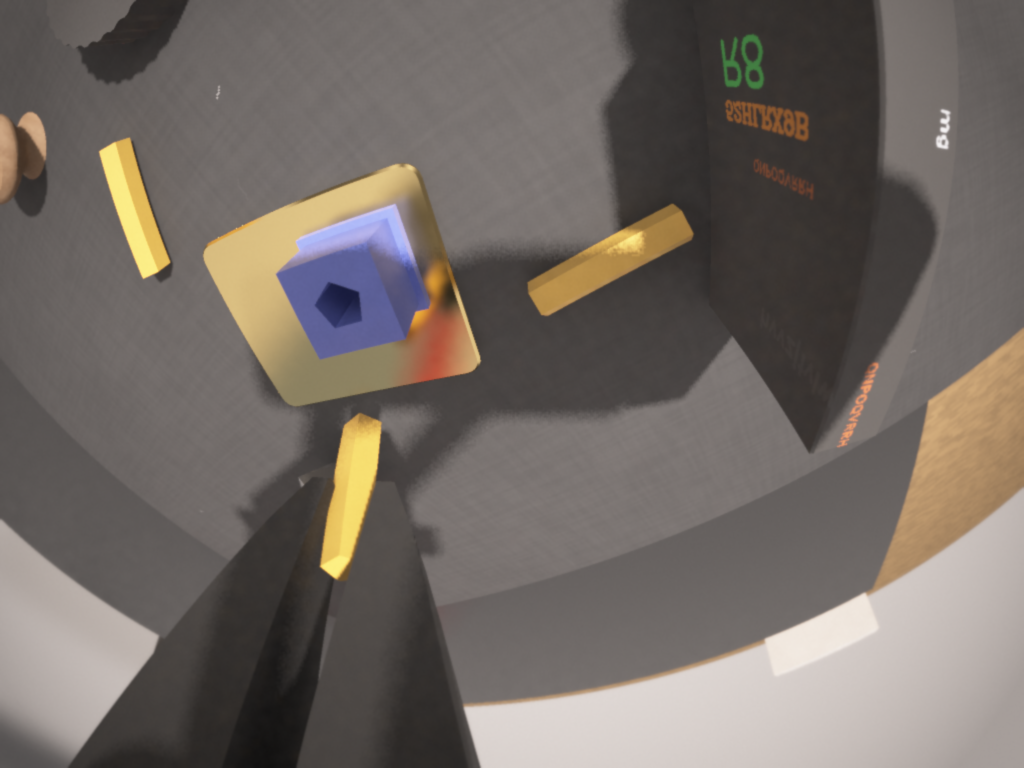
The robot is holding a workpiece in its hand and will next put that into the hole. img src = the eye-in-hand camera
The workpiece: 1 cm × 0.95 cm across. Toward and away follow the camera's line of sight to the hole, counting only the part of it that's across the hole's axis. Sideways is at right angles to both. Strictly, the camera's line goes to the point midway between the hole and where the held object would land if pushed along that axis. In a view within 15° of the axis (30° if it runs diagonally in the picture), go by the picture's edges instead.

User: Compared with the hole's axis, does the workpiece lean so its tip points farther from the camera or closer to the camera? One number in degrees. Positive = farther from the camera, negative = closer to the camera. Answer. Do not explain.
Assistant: 7
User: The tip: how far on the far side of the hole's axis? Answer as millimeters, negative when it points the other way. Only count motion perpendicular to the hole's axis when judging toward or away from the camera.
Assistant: 28.6
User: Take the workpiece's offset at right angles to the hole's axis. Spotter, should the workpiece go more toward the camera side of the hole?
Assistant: Yes
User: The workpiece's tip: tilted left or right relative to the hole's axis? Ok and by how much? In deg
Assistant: Left, 6°
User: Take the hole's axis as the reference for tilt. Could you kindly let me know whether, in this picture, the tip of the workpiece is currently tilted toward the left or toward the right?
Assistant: The tip is tilted toward the left.
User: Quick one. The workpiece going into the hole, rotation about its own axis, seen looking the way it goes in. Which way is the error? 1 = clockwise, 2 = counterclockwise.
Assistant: 1
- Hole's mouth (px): [339, 305]
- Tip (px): [364, 428]
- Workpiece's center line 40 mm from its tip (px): [348, 563]
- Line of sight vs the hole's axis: 35°
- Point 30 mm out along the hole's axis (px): [284, 394]
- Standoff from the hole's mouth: 3.2 mm
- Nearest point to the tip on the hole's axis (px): [334, 313]
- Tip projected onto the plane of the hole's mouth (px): [367, 420]
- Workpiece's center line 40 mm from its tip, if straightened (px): [321, 566]
